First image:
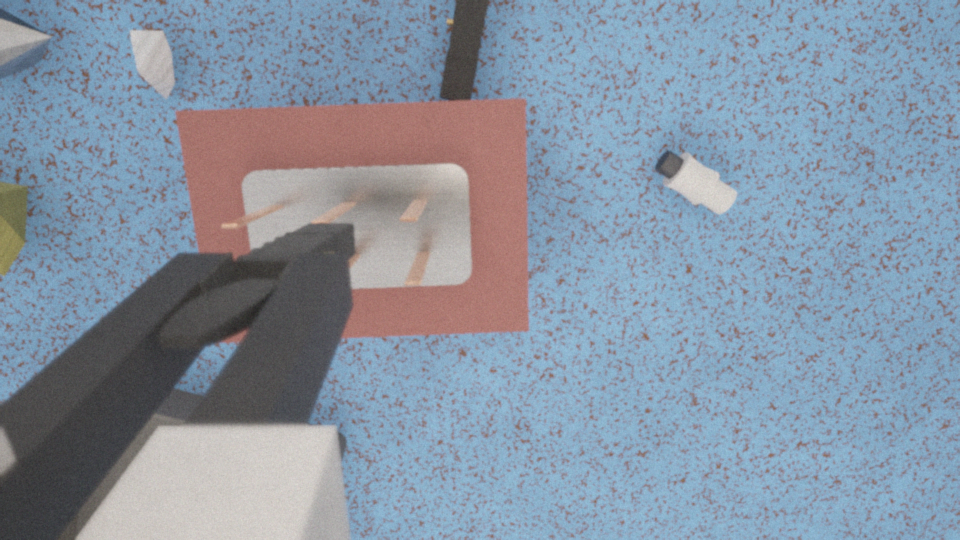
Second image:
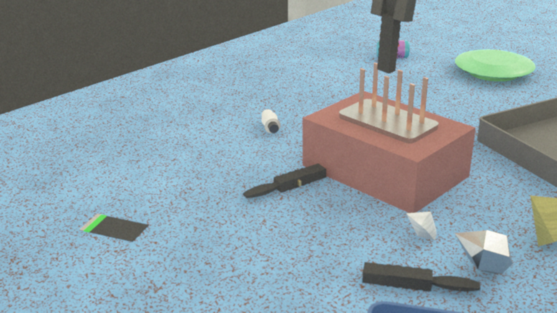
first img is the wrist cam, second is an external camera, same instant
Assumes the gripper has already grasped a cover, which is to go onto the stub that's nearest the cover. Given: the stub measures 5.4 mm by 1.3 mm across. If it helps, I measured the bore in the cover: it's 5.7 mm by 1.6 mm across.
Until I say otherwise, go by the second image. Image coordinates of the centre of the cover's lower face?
(386, 70)
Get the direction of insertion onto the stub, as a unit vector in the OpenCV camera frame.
[0.01, 0.89, 0.46]
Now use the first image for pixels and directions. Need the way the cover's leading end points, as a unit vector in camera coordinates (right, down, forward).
[0.03, -0.26, 0.97]
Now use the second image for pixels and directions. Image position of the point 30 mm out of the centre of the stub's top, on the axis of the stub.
(388, 44)
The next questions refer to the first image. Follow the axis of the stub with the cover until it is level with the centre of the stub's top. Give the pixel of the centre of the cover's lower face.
(334, 237)
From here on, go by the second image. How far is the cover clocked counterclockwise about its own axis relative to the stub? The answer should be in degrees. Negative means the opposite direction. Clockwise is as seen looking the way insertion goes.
-2
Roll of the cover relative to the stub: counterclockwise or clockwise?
Clockwise
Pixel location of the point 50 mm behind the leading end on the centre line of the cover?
(391, 17)
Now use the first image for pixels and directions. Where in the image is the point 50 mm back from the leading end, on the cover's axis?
(268, 281)
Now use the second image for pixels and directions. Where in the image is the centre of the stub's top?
(386, 76)
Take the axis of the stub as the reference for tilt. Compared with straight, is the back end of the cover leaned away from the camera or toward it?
Toward the camera
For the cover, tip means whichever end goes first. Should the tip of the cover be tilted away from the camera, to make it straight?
No
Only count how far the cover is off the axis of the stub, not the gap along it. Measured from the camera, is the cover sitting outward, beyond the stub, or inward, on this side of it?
Outward
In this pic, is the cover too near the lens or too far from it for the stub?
Too far
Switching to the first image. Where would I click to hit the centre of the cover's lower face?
(332, 239)
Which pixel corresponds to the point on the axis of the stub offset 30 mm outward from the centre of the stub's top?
(289, 242)
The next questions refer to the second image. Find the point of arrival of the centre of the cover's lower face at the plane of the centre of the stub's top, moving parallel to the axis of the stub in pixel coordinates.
(385, 73)
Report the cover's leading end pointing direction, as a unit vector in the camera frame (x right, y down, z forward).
[-0.02, 0.87, 0.49]
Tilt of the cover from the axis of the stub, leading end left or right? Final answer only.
Left
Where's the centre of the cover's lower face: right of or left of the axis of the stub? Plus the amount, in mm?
Left, 1.0 mm
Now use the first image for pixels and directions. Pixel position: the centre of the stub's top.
(319, 223)
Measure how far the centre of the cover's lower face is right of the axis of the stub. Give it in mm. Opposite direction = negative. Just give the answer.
4.6
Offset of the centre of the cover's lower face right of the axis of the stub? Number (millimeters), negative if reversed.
4.6
